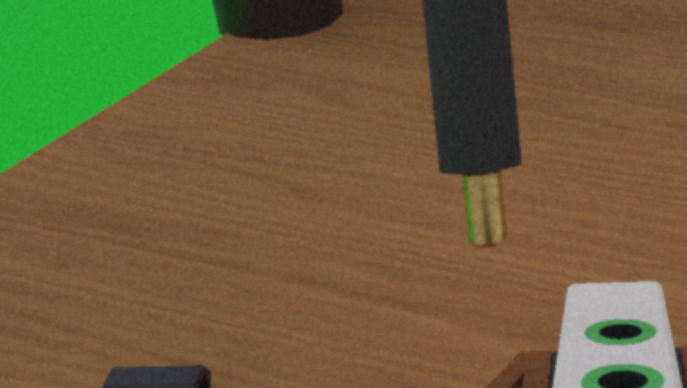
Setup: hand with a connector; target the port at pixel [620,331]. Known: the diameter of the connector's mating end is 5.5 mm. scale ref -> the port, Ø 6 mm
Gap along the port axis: 11 mm
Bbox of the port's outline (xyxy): [599, 324, 642, 339]
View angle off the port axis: 70 degrees

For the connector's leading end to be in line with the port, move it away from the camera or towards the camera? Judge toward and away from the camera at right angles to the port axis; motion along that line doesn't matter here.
Towards

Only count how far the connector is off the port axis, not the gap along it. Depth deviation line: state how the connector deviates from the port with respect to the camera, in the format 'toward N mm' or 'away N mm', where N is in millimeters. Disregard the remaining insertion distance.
away 6 mm
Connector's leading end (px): (488, 244)
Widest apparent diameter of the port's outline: 44 px
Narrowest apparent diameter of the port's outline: 16 px

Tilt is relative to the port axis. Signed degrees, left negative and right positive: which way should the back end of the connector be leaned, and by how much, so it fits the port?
+3°
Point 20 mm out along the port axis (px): (617, 186)
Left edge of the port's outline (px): (598, 332)
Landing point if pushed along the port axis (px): (491, 324)

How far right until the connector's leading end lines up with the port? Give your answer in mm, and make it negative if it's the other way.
18

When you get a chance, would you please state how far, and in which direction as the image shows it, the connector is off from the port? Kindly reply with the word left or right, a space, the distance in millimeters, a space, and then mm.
left 18 mm
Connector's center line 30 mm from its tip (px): (467, 29)
